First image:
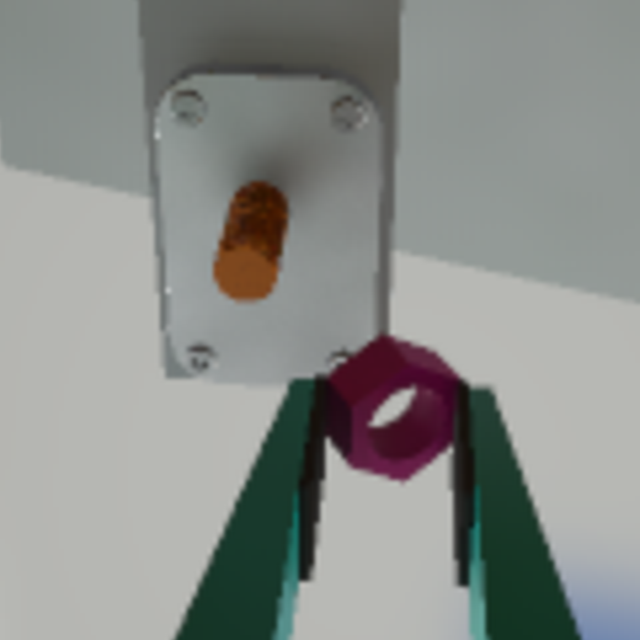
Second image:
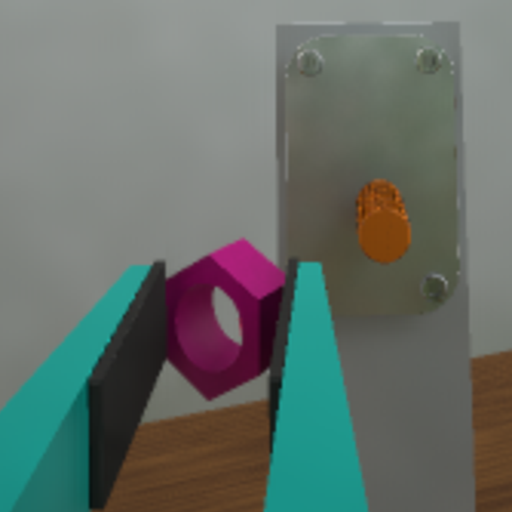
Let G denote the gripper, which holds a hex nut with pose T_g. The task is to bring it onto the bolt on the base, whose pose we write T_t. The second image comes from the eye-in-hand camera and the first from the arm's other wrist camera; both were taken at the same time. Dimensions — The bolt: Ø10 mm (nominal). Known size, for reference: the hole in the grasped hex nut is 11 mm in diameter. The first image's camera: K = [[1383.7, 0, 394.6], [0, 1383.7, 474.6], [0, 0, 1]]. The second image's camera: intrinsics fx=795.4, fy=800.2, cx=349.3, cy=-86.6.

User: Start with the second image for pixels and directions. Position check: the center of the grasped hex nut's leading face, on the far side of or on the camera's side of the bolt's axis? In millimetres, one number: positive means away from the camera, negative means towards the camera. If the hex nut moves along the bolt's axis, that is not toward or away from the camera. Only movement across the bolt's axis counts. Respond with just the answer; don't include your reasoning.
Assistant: +2.5
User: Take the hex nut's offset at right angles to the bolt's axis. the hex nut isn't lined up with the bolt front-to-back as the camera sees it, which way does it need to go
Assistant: forward, toward the camera
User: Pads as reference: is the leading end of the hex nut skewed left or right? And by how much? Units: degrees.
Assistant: right, 27°
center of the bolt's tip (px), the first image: (244, 275)
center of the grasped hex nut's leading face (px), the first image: (379, 391)
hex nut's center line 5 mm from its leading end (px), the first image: (395, 410)
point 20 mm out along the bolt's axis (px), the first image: (229, 342)
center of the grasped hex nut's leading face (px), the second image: (244, 305)
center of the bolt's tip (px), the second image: (384, 236)
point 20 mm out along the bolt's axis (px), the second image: (390, 273)
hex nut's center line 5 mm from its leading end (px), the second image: (223, 317)
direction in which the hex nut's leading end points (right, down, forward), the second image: [0.45, 0.09, 0.89]
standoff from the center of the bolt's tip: 31.5 mm
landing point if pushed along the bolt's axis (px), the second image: (267, 239)
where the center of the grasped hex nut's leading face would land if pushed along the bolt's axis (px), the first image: (385, 280)
